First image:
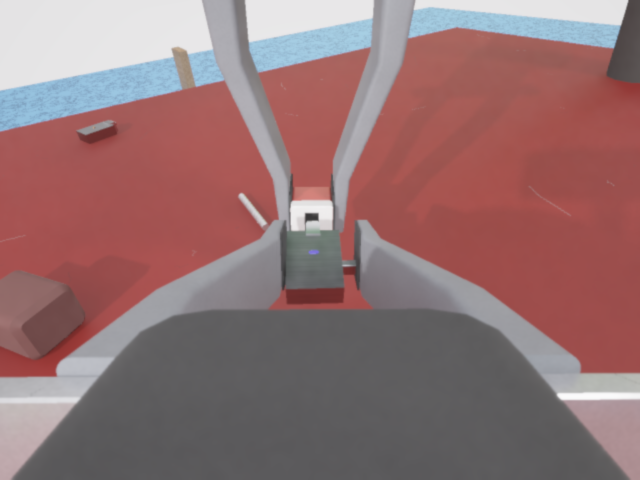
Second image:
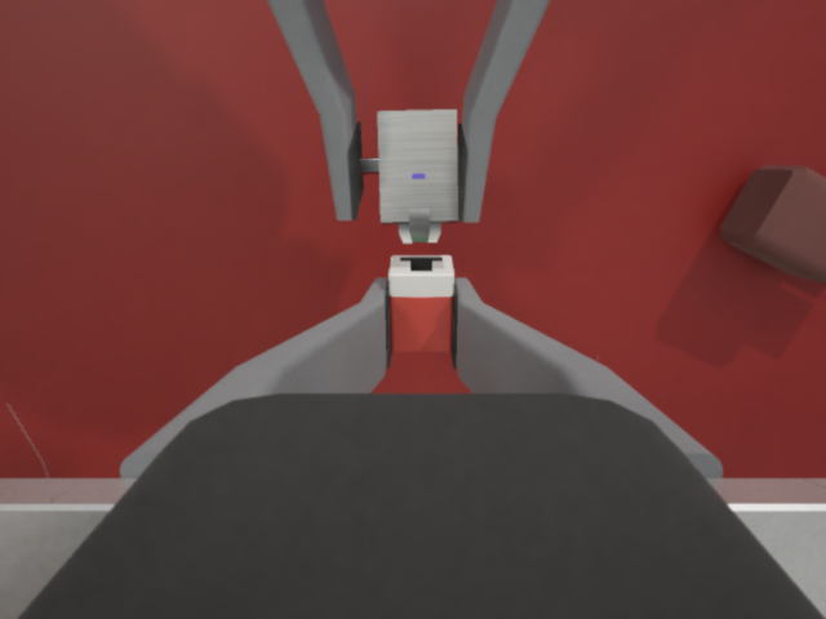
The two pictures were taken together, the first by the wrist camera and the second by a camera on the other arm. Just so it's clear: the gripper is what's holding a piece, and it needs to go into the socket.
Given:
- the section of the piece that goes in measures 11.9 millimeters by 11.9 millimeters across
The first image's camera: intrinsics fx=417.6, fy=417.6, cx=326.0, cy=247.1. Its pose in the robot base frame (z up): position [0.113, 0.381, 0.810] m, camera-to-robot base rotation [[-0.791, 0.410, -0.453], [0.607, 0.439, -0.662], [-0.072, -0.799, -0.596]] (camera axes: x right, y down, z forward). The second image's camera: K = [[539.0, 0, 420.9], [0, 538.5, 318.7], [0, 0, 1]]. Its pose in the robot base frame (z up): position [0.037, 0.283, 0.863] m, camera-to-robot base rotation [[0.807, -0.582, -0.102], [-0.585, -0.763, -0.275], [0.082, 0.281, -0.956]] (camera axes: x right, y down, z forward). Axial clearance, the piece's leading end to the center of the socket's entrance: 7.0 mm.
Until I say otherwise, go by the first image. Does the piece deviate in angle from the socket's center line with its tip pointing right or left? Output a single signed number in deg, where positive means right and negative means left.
-2
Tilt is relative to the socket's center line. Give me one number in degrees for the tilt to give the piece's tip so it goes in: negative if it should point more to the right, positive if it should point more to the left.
-2°
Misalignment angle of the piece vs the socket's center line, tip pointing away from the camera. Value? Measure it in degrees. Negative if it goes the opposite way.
-19
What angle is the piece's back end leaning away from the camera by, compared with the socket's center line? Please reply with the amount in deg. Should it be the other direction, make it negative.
+19
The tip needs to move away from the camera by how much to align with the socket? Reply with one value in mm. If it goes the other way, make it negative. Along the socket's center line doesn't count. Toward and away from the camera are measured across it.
+1.7
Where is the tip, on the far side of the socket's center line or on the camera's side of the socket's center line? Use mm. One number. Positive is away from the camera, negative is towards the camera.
-1.7
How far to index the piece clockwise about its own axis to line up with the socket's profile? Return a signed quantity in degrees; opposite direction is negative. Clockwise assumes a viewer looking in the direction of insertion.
0
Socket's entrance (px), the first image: (311, 225)
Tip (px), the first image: (312, 229)
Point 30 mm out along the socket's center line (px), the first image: (311, 260)
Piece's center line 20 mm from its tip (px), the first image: (314, 265)
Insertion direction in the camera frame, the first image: [-0.03, -0.48, 0.88]
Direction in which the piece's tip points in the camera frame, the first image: [-0.05, -0.74, 0.68]
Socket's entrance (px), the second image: (421, 264)
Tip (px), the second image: (420, 242)
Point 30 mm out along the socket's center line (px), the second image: (421, 156)
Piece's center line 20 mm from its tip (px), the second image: (418, 169)
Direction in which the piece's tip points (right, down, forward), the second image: [0.02, 0.99, 0.10]
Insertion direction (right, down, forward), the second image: [0.00, 0.91, 0.41]
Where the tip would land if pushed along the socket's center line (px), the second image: (420, 265)
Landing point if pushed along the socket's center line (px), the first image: (312, 222)
